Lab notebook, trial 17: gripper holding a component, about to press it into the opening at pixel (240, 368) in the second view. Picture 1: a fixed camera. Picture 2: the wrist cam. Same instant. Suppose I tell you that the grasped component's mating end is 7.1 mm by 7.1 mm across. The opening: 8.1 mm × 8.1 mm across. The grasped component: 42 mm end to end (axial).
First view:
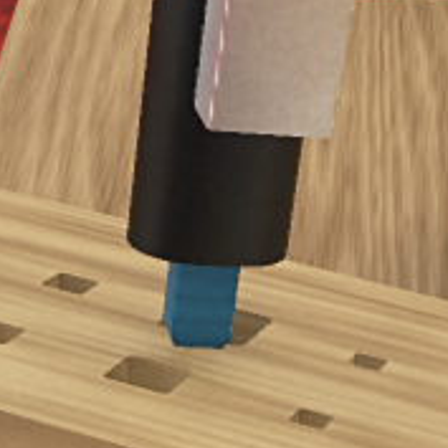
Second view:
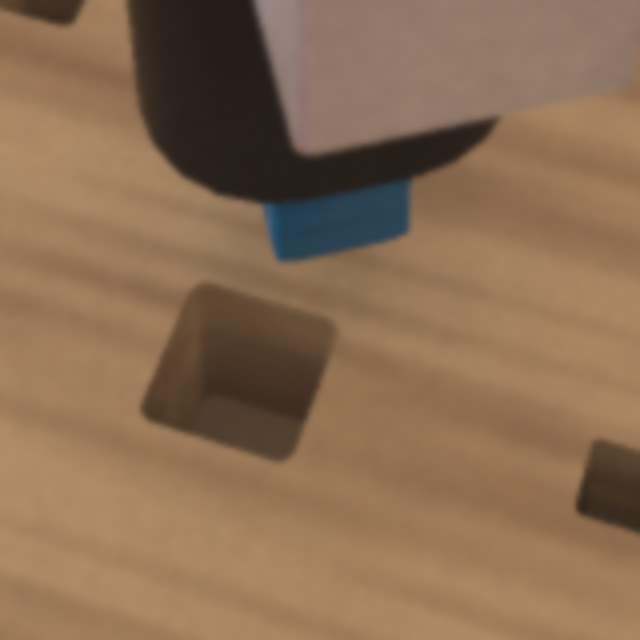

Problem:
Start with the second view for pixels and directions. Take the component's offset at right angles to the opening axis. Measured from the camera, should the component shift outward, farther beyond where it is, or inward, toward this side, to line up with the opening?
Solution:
Inward

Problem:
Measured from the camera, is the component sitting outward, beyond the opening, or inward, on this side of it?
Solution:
Outward

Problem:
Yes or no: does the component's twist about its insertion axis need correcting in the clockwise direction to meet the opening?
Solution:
Yes

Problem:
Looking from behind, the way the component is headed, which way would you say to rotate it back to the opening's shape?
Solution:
Clockwise.

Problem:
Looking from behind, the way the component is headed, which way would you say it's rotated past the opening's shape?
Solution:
Counterclockwise.

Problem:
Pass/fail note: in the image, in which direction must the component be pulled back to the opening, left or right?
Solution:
Left
